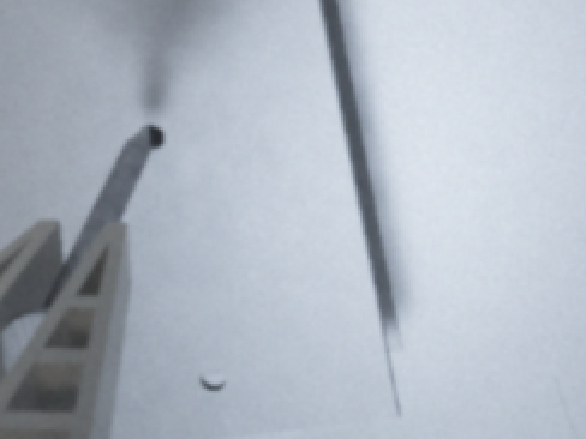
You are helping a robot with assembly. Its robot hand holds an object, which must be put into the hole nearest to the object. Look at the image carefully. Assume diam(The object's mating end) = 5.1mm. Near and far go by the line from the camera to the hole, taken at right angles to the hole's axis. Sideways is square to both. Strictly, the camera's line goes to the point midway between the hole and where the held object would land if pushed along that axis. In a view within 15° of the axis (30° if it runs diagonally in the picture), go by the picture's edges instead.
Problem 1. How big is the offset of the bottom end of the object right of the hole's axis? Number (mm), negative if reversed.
-1.8
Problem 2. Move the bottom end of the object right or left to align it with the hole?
Right
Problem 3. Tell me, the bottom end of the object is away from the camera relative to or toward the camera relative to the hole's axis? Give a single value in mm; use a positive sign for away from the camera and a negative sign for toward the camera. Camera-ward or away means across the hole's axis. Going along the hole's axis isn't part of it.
-2.6
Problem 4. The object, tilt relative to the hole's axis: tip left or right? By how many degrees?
Left, 5°
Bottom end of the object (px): (146, 128)
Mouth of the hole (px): (151, 137)
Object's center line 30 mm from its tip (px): (103, 222)
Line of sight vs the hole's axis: 33°
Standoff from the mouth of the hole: 2.3 mm
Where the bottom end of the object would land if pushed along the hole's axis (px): (150, 123)
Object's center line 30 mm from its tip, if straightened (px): (84, 218)
